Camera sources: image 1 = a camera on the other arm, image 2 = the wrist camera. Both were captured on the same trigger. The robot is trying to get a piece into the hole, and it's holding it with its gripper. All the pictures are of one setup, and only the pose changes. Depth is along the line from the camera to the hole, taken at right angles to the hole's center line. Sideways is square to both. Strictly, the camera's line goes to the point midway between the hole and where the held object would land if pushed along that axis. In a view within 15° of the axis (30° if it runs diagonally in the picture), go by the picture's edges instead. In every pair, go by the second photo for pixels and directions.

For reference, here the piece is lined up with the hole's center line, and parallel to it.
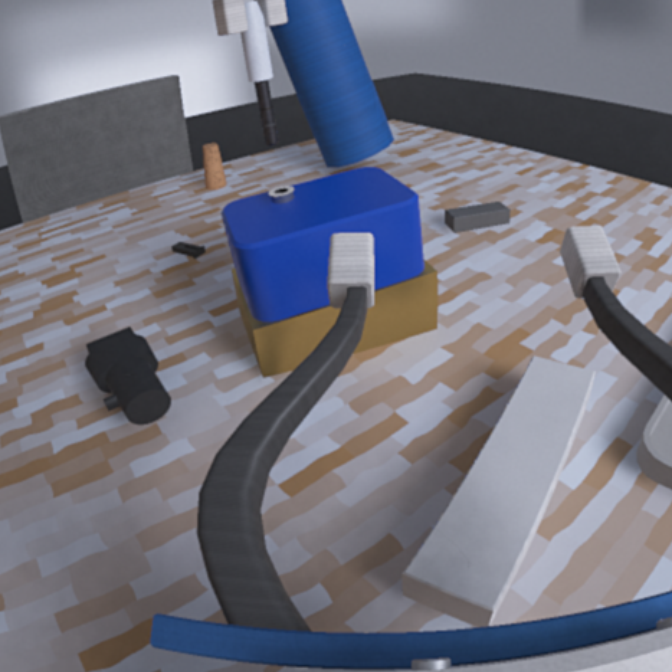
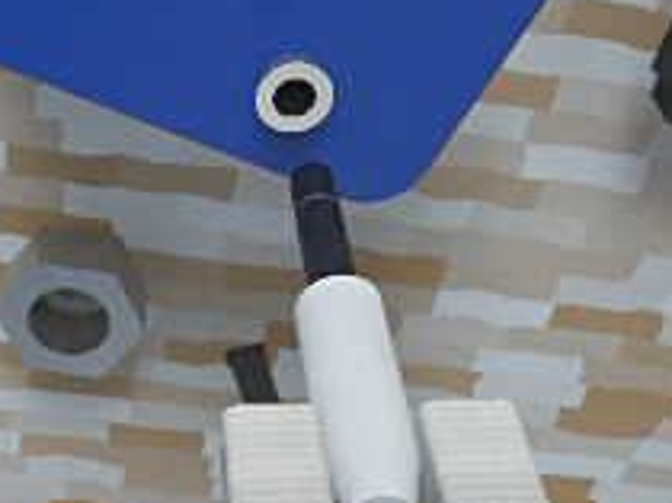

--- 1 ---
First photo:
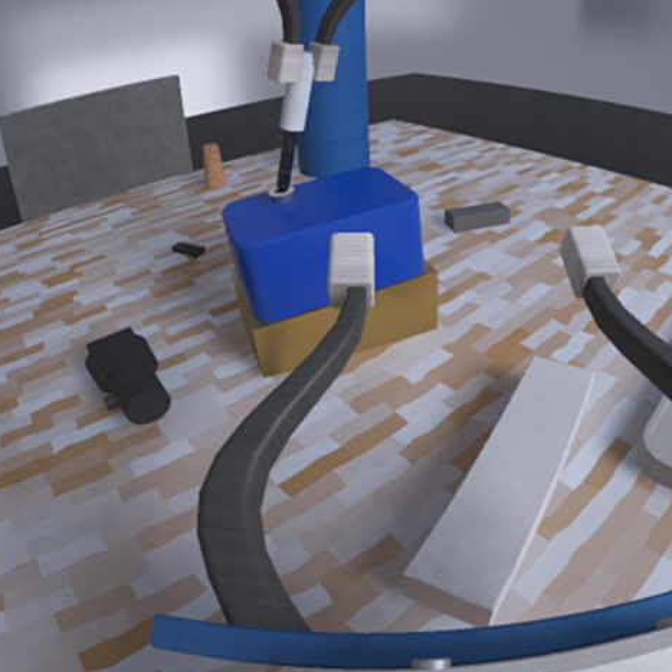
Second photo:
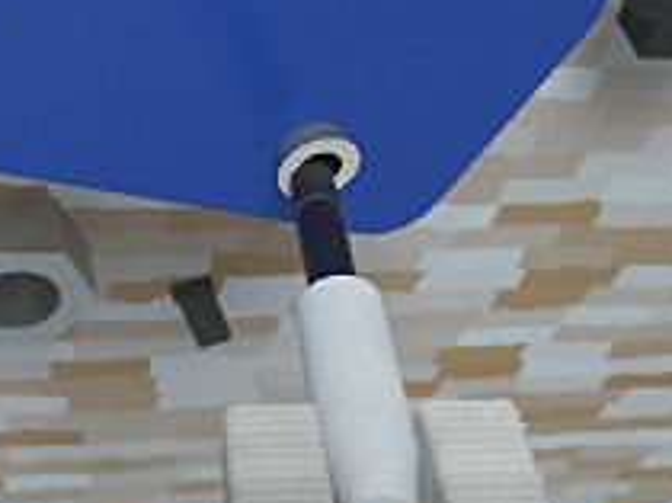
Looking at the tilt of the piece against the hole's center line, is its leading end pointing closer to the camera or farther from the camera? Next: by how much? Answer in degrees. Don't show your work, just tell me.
18 deg farther
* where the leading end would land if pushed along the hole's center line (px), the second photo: [309, 173]
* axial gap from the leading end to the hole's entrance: 1 mm

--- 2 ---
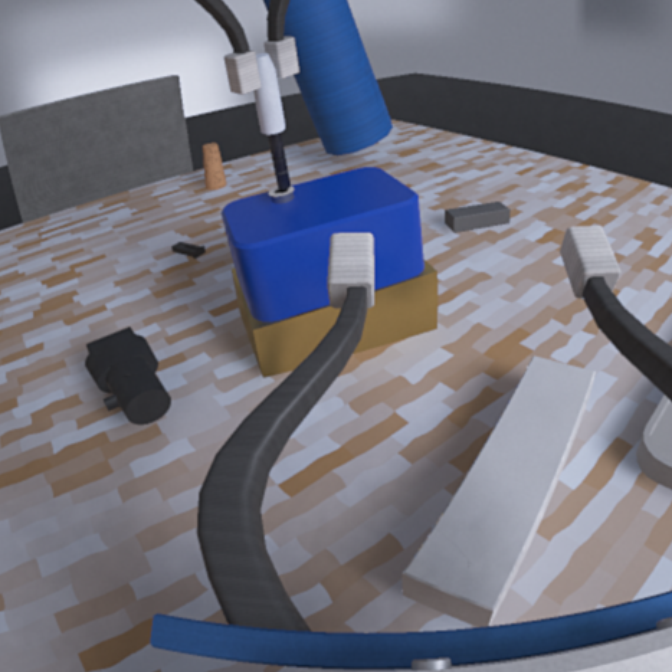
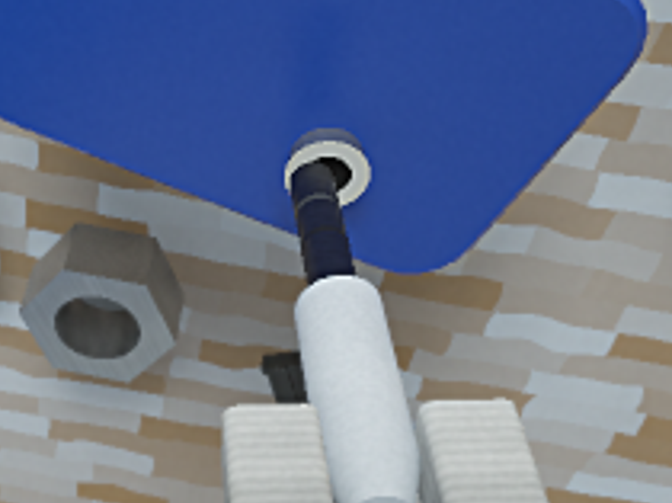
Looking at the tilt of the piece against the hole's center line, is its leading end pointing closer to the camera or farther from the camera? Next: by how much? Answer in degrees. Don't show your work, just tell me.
5 deg farther
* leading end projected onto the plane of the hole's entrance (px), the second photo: [310, 175]
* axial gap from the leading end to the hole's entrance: 0 mm

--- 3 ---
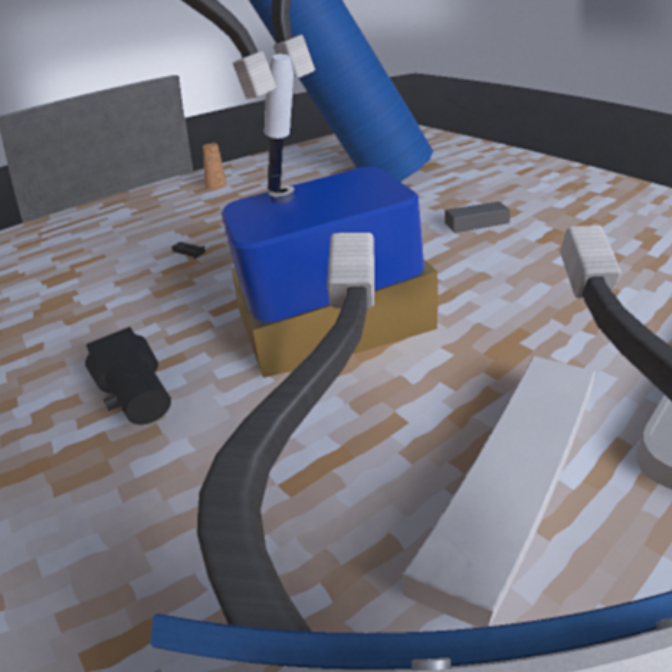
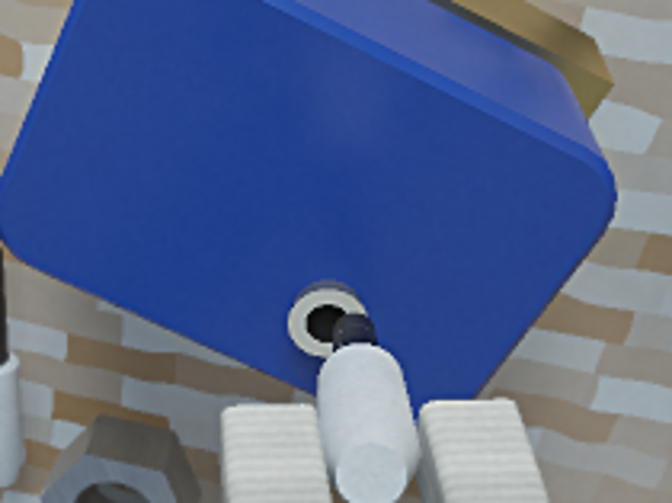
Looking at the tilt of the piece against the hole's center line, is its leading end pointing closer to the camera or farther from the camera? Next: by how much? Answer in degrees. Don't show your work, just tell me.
19 deg farther
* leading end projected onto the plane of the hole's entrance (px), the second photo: [353, 324]
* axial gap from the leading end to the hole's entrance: 2 mm

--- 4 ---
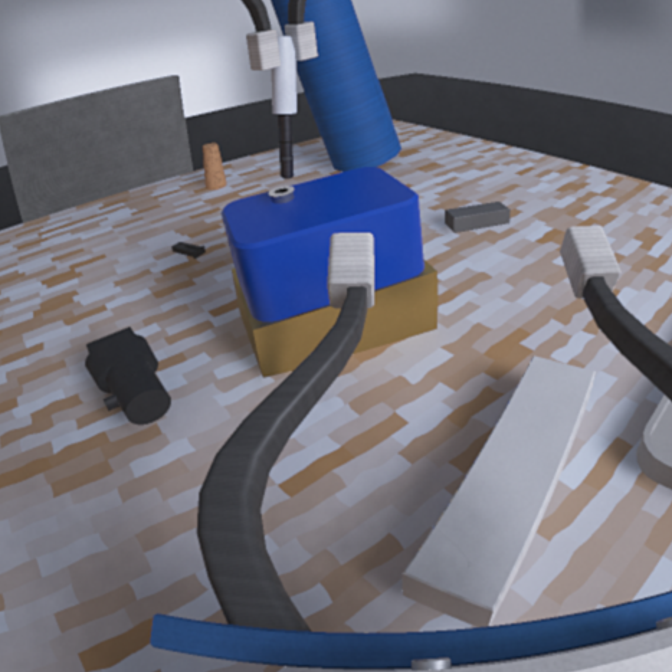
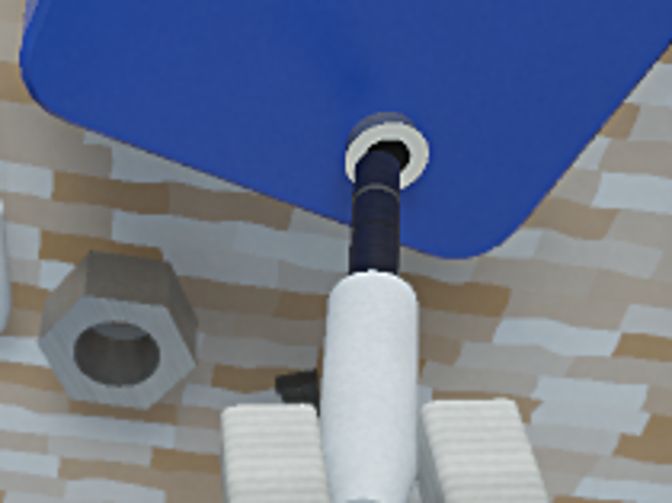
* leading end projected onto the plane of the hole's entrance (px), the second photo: [371, 141]
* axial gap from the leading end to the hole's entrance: 6 mm
